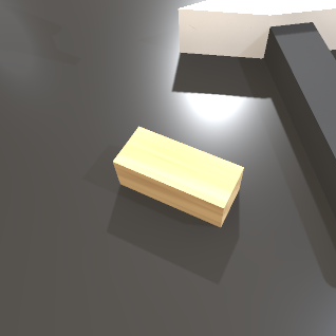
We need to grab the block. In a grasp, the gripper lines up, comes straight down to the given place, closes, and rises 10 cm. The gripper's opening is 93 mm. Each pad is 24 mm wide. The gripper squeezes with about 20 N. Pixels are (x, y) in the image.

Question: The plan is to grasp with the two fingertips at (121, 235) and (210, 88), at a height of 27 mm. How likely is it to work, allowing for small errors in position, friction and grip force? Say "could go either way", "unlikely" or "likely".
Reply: unlikely
